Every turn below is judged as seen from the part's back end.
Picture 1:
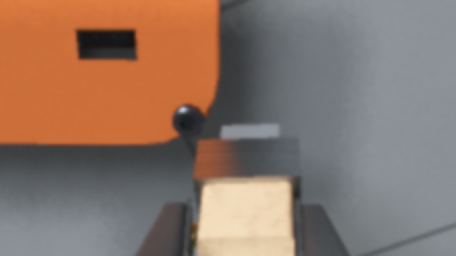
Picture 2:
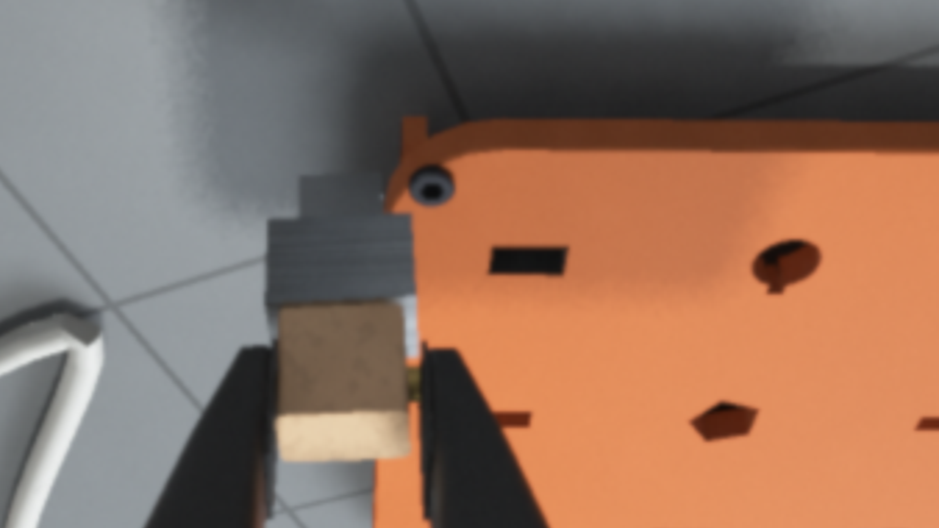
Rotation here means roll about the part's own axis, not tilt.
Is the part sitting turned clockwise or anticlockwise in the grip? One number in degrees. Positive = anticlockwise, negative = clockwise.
3
